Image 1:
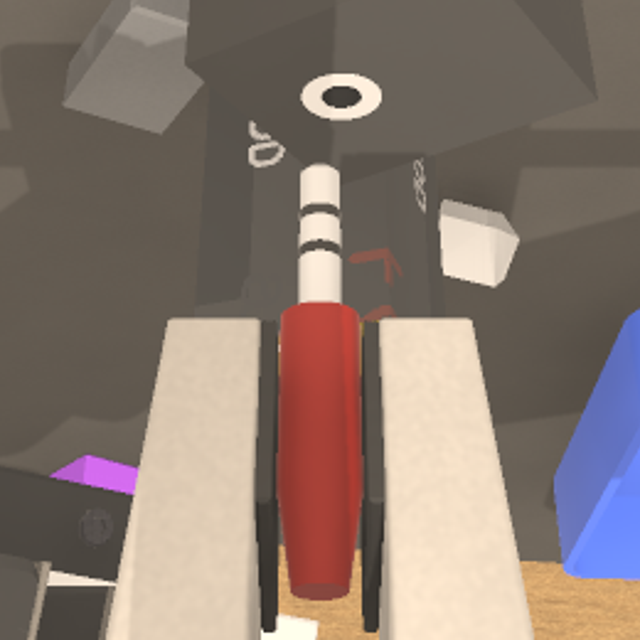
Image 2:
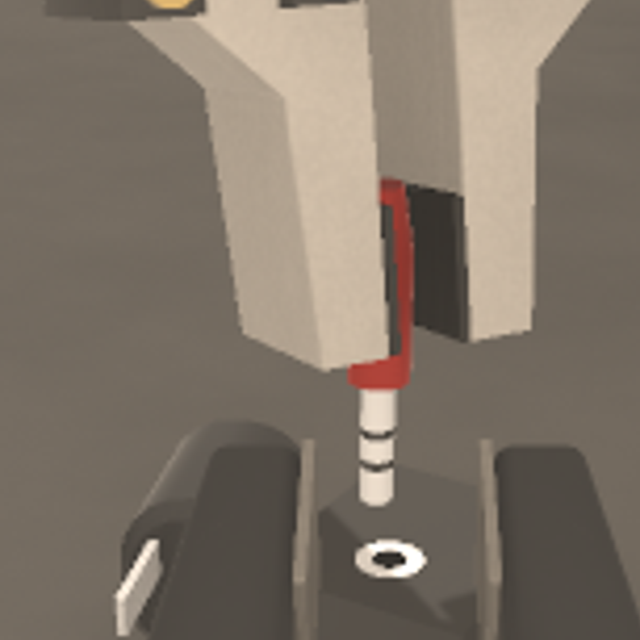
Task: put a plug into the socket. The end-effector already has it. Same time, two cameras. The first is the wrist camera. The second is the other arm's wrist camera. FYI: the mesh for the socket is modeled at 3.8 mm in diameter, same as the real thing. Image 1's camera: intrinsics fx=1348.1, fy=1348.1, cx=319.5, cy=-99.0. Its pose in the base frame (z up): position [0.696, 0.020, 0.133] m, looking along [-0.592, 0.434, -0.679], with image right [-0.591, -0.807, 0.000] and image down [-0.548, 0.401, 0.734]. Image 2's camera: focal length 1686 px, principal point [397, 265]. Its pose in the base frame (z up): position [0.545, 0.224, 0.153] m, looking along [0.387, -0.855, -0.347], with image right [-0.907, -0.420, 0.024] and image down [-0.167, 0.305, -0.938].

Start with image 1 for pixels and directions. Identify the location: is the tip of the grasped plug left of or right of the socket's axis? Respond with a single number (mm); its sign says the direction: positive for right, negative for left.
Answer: -2.0

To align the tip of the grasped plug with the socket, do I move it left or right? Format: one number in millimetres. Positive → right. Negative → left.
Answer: +2.0
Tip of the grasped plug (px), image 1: [320, 170]
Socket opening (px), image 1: [341, 96]
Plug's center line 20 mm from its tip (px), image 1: [320, 391]
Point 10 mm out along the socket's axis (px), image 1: [342, 191]
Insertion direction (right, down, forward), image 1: [0.00, -0.73, 0.68]
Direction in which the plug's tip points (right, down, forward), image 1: [0.00, -0.73, 0.68]
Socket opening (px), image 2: [389, 559]
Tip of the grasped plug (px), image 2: [375, 500]
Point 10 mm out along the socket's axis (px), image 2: [391, 475]
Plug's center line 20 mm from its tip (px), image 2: [379, 323]
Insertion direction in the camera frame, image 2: [-0.02, 0.94, 0.35]
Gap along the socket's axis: 7.7 mm
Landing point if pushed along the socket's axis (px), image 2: [374, 565]
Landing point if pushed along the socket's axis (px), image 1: [320, 98]

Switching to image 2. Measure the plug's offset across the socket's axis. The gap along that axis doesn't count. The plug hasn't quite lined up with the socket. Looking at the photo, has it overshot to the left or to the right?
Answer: It has overshot to the left.

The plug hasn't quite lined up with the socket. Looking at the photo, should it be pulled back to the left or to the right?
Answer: It should be pulled back to the right.
